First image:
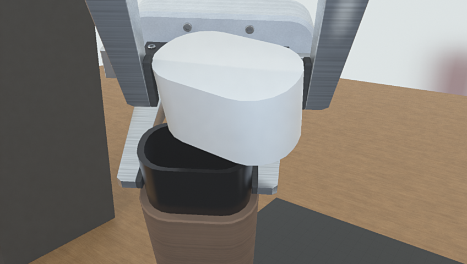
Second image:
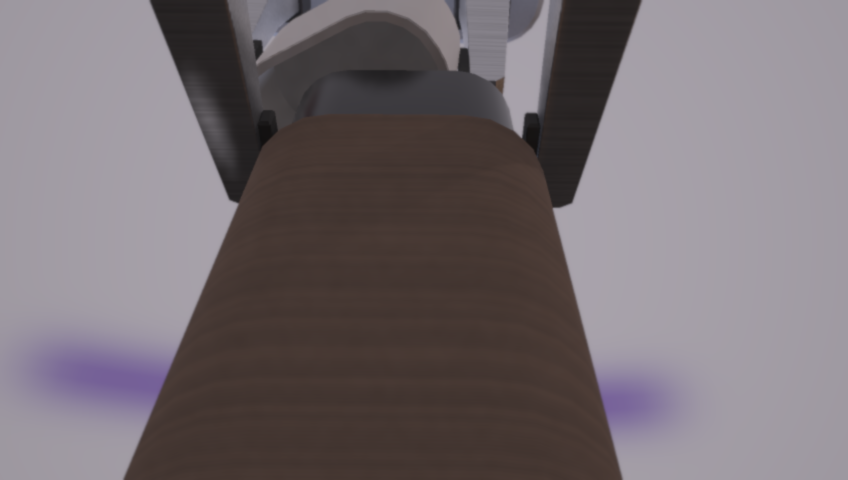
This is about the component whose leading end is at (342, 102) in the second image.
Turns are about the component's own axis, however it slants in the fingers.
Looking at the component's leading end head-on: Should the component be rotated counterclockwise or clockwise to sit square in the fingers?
Clockwise
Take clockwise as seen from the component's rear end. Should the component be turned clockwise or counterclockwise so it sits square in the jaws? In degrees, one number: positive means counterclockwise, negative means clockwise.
30
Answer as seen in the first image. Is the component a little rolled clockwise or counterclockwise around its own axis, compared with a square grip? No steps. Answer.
Clockwise
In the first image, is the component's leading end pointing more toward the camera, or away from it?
Away
